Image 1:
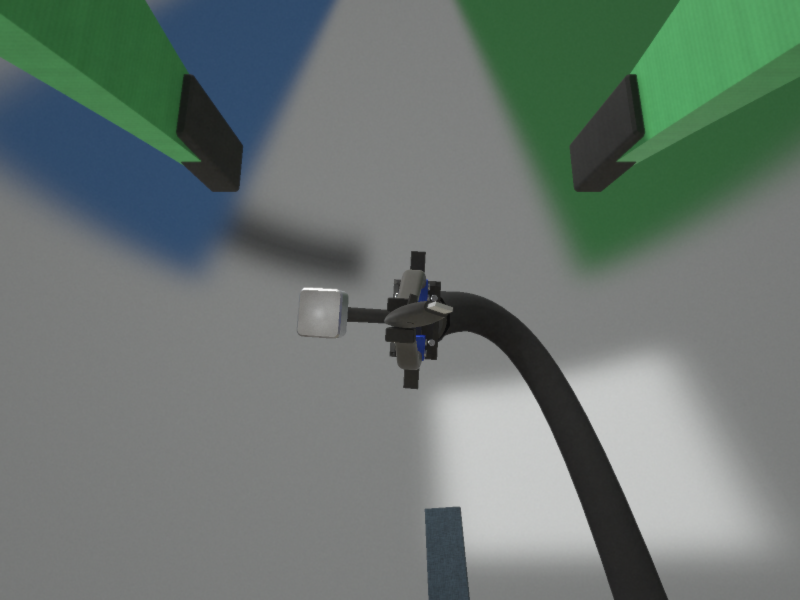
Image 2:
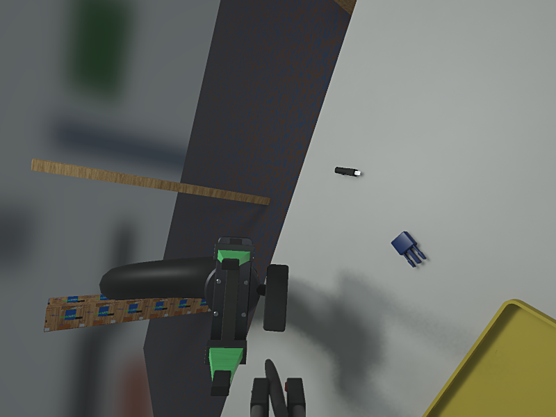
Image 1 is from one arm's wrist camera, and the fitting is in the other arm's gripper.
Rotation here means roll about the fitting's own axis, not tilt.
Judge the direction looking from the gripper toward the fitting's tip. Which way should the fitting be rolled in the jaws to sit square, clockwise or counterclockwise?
clockwise
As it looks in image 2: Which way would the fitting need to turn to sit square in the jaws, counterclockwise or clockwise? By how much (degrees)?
clockwise, 14 degrees
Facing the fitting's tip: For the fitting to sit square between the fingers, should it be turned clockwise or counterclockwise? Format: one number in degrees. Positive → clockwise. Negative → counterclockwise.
-14
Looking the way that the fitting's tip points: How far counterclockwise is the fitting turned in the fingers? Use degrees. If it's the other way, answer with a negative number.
14
